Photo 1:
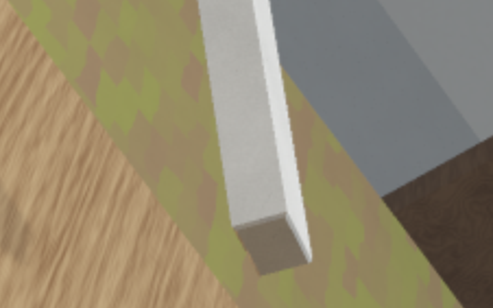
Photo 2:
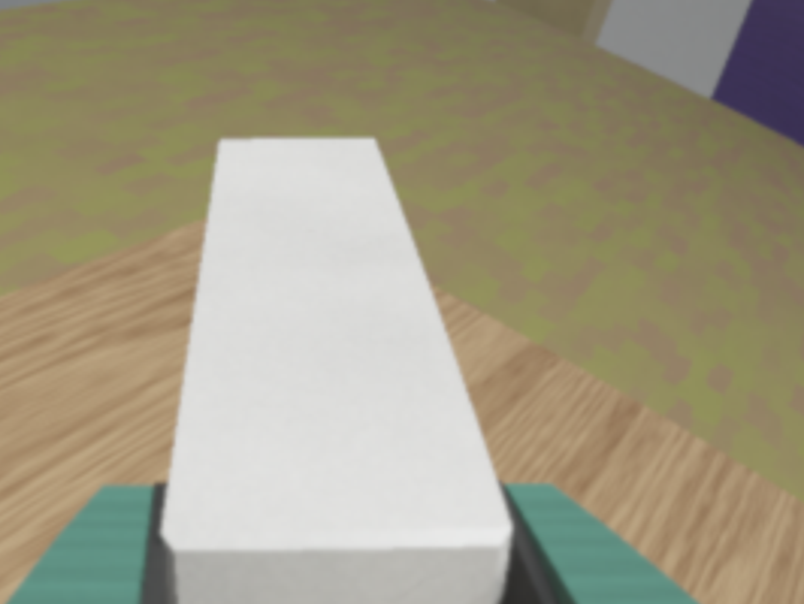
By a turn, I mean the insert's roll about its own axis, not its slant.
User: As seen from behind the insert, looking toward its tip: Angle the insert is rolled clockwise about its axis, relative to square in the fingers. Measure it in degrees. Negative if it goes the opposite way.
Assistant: -2.2

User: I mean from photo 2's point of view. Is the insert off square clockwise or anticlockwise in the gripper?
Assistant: Anticlockwise
